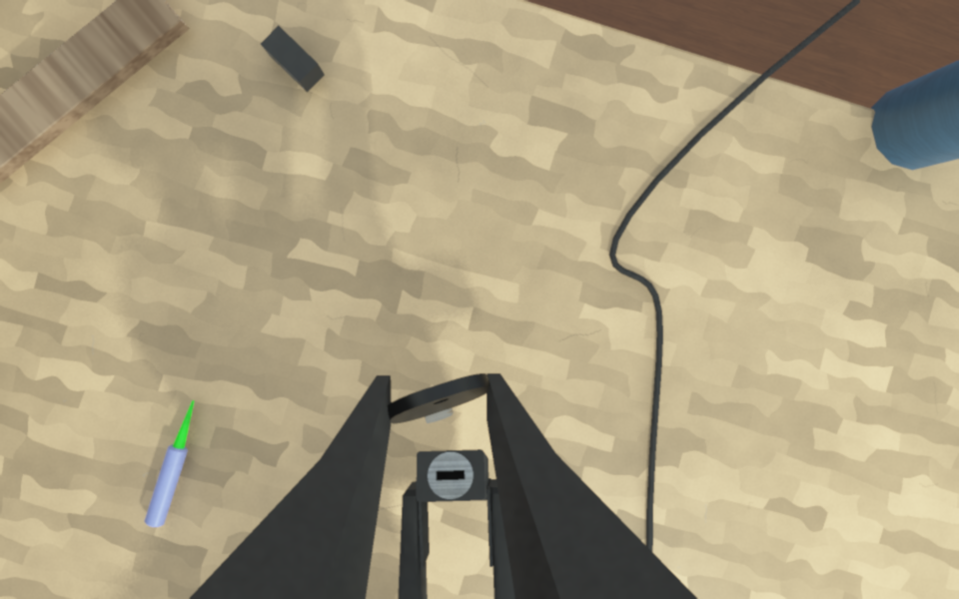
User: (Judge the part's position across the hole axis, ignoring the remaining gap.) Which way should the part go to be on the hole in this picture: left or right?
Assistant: right
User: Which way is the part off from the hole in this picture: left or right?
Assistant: left
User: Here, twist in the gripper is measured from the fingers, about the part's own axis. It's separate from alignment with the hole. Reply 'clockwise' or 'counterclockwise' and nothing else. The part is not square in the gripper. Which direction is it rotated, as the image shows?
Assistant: counterclockwise
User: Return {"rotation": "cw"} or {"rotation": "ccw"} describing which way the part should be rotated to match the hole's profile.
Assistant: {"rotation": "cw"}
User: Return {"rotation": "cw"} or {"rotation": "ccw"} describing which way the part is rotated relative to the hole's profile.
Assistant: {"rotation": "ccw"}
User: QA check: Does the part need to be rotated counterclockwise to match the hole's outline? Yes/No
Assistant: No
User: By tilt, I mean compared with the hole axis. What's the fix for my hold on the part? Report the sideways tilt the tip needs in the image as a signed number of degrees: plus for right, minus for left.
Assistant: 7°
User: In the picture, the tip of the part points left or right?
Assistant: left
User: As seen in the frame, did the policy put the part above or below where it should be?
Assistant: Above
